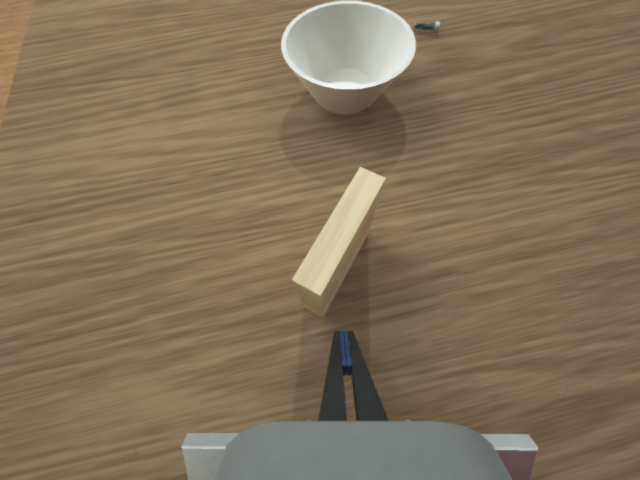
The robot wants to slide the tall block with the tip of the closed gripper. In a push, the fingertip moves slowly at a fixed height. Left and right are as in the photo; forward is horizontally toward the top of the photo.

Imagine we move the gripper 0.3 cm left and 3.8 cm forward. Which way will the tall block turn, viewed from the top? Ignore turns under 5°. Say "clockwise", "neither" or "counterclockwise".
clockwise

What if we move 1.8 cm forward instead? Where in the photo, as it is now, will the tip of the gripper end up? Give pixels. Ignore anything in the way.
(342, 306)

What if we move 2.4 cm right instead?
(381, 334)

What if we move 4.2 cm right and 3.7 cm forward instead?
(404, 276)
